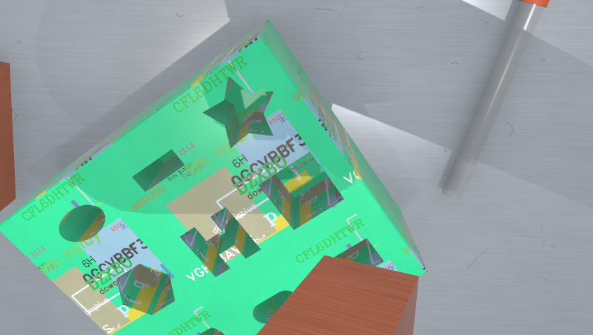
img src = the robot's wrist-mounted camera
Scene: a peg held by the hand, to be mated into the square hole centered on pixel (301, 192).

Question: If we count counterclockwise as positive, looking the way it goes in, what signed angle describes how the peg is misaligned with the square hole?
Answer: -35°
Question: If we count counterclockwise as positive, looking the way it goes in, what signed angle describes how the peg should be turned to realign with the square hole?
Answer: 35°
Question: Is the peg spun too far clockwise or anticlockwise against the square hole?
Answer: clockwise
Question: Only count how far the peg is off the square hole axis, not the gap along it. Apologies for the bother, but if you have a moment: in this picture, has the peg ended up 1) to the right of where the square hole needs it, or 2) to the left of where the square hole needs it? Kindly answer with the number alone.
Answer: 1
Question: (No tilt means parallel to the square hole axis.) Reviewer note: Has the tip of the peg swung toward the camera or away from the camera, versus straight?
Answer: The tip has swung 7° away from the camera.
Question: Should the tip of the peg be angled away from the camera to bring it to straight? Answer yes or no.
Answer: no
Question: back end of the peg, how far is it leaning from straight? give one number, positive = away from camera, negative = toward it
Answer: -7°
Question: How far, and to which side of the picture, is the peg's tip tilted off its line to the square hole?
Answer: 24° to the right
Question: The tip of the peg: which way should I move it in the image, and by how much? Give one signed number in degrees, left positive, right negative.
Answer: 24°
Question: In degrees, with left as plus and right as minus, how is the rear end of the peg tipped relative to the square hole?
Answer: +24°
